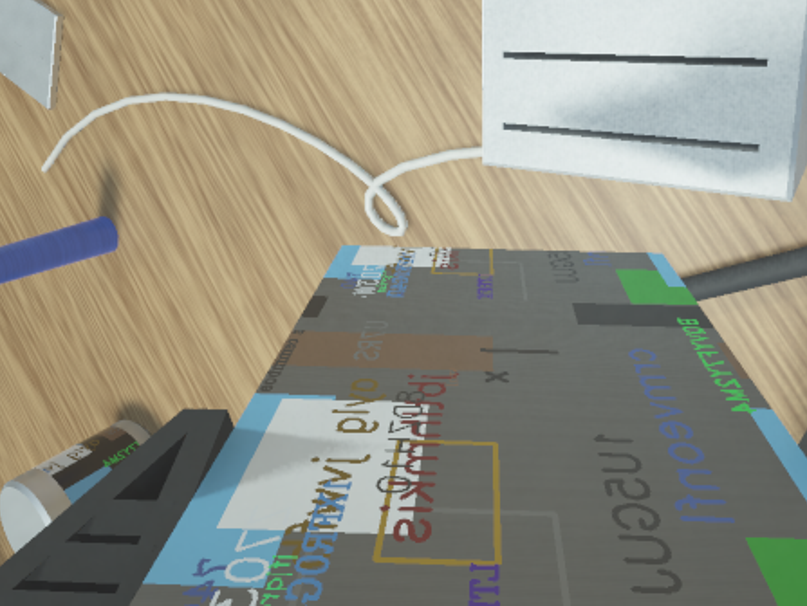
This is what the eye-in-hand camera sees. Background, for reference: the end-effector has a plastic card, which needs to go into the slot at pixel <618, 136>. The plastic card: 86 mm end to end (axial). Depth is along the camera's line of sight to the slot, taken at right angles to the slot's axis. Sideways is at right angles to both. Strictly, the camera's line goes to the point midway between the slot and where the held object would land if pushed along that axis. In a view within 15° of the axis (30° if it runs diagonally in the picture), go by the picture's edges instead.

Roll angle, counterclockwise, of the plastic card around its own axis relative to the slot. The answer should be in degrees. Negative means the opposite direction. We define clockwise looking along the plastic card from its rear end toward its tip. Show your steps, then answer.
Across its tip, its midline runs from (350, 247) to (653, 255)
Matched to the slot, that would run from (350, 251) to (653, 251)
So it's rolled about 1° clockwise
Answer: -1
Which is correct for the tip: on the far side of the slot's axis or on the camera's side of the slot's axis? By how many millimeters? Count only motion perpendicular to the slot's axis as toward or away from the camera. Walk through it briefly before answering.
Tip at (501, 251), slot at (618, 136)
Gap along the axis ≈ 40.0 mm
Pushed straight in, it lands at (585, 196)
Its miss has a component of 59.3 px away from the camera
Scale that way ≈ 4.38 px/mm
Offset = 59.3 / 4.38 = 13.5 mm
Answer: 13.5 mm to the far side
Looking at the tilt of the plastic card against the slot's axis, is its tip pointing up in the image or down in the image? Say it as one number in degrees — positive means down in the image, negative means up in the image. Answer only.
-17
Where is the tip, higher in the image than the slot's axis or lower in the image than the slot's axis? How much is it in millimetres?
7.6 mm lower
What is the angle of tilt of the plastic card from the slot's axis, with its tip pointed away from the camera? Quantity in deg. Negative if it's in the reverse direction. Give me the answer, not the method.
+24
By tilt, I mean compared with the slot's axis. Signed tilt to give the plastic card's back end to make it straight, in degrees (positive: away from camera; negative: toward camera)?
+24°
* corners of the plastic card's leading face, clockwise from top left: (350, 245), (653, 252), (653, 257), (350, 250)
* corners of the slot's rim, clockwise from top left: (505, 123), (755, 144), (754, 152), (505, 129)
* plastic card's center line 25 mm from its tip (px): (505, 318)
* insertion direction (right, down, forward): [0.51, -0.20, 0.84]
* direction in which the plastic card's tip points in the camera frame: [0.03, -0.25, 0.97]
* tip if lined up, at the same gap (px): (539, 175)
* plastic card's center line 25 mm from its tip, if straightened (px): (417, 305)
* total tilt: 29°
